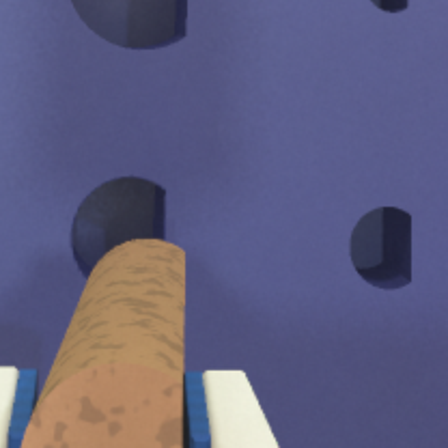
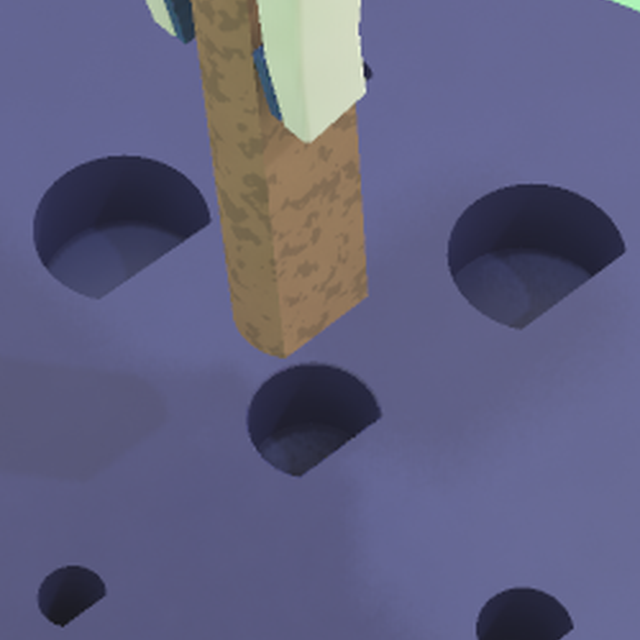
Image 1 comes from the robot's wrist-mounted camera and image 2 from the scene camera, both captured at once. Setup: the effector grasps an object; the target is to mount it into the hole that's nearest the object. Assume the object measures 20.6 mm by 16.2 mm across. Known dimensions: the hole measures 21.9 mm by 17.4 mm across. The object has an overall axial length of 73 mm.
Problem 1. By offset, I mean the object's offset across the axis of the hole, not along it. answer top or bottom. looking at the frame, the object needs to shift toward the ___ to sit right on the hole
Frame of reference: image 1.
top
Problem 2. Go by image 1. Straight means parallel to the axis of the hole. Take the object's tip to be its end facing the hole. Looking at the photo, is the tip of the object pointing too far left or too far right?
It's pointing too far right.
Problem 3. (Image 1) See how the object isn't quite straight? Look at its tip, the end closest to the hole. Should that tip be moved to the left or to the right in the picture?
Left
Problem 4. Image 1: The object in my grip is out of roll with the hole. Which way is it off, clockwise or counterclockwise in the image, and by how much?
Counterclockwise, by 2°.
